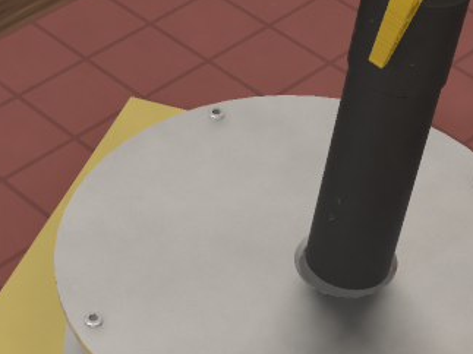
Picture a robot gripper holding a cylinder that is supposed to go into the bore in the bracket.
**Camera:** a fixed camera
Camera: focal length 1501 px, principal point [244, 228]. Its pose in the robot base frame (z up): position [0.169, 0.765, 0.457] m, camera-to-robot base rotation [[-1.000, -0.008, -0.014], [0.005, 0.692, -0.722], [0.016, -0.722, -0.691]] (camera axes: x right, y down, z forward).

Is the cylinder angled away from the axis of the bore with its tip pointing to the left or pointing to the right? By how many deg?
7 deg left
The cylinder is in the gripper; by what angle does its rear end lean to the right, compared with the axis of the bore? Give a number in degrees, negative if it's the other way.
7
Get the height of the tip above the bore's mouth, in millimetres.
4.9
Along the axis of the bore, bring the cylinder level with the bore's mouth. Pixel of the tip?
[346, 269]
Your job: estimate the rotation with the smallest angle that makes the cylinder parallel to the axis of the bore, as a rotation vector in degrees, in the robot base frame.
[-2, 7, 0]
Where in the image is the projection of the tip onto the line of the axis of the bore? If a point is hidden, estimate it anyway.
[346, 250]
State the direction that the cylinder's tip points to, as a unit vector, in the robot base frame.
[0.13, 0.04, -0.99]
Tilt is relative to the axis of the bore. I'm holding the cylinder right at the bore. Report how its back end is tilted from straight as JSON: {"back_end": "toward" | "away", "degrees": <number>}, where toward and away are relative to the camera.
{"back_end": "away", "degrees": 3}
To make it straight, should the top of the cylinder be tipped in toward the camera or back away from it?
It should be tipped 3 degrees in toward the camera.
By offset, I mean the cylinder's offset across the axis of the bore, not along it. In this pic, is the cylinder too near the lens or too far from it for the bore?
Too near
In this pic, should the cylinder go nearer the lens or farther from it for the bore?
Farther
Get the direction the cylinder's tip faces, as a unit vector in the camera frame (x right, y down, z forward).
[-0.14, 0.74, 0.66]
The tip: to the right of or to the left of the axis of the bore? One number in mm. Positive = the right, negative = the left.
0.7
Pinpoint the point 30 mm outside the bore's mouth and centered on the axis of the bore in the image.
[351, 201]
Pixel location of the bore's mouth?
[345, 260]
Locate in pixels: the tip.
[347, 259]
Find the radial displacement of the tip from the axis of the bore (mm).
4.7
